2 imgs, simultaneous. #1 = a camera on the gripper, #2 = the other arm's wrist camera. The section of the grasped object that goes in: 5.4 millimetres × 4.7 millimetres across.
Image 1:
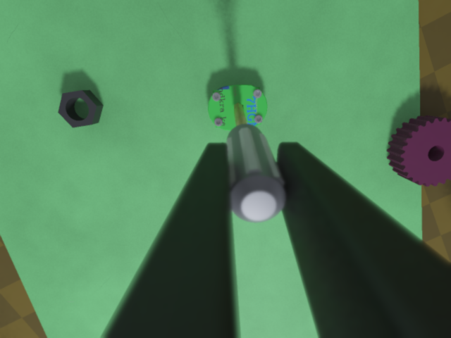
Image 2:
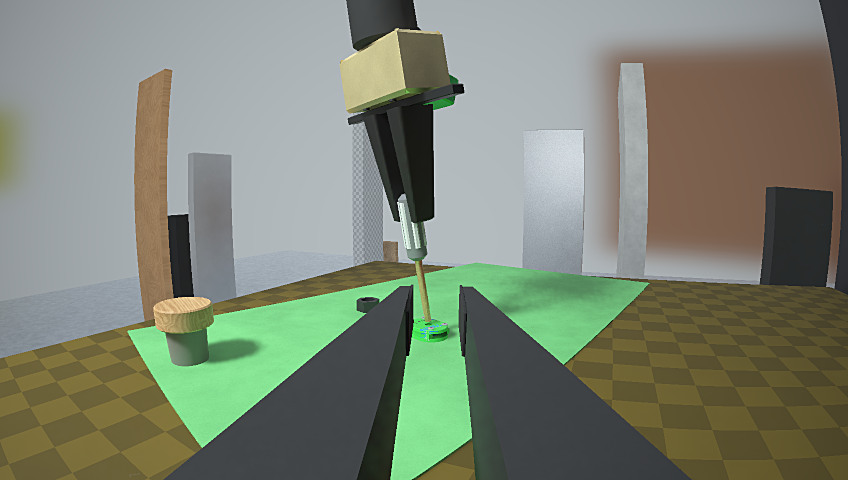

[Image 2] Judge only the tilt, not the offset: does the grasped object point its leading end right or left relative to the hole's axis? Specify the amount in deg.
right, 9 deg

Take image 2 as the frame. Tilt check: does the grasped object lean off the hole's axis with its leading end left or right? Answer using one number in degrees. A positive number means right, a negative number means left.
+9

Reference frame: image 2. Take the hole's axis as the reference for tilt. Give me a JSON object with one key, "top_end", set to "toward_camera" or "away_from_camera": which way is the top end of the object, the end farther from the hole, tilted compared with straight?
{"top_end": "toward_camera"}
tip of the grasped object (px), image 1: x=237, y=107
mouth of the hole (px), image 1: x=238, y=107
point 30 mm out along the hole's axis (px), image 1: x=242, y=112
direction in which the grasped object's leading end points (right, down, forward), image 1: [-0.02, -0.45, 0.89]
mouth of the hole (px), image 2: x=428, y=324
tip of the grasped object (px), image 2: x=428, y=320
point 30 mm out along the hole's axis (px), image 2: x=428, y=286
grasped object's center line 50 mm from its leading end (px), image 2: x=418, y=258
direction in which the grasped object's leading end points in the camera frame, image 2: [0.15, 0.96, 0.22]
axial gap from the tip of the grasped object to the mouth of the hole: 2.4 mm
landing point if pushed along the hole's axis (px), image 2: x=428, y=323
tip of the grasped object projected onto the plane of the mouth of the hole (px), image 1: x=237, y=106

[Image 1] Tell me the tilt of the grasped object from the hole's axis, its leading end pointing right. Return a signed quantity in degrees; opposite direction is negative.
0

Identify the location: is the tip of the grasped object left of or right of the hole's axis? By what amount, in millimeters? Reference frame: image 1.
left, 0.7 mm
